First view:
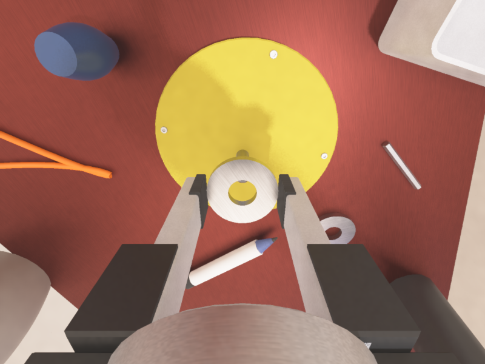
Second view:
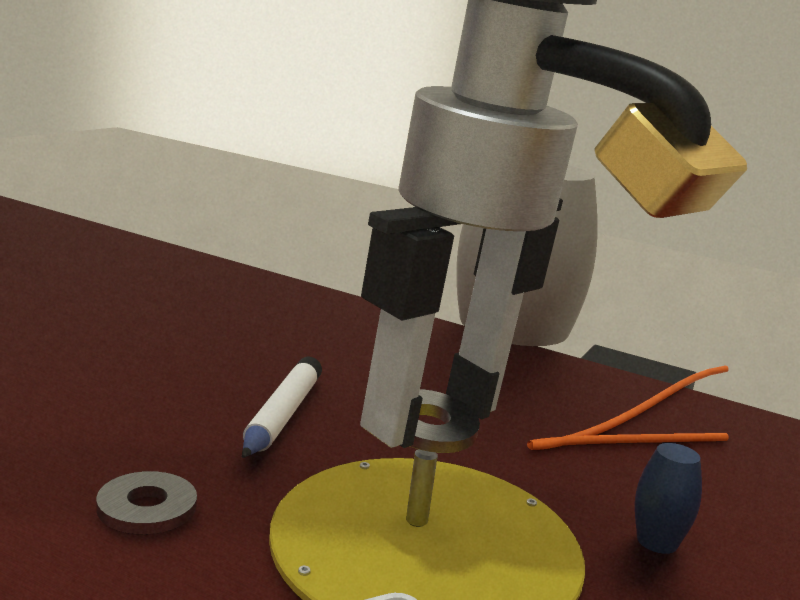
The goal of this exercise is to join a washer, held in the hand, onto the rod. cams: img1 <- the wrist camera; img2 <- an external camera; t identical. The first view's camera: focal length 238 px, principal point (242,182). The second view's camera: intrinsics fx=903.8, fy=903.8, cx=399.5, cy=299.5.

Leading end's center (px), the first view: (242,188)
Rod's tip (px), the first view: (242,177)
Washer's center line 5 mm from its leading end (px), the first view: (242,192)
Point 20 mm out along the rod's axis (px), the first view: (242,192)
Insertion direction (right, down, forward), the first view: [0.00, -0.52, 0.86]
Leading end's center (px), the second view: (428,425)
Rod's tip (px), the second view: (426,451)
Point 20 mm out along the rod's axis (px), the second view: (431,414)
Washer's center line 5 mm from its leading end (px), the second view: (430,416)
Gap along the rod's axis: 0.0137 m
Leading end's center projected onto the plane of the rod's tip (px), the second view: (425,450)
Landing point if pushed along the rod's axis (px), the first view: (242,178)
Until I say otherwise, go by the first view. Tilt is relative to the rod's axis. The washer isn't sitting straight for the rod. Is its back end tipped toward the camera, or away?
Toward
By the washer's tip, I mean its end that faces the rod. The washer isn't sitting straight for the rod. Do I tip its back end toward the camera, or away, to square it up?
Away
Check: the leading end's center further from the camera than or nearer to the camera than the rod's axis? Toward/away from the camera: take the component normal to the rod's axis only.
Further
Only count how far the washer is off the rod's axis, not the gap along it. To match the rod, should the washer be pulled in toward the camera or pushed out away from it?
Pulled in
